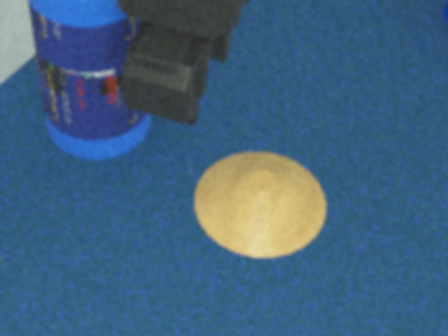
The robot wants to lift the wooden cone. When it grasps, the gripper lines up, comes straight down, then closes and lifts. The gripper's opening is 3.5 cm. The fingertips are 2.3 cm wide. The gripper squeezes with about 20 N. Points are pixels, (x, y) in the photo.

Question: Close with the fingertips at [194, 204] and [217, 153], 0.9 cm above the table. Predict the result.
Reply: It slips out as the fingers close.
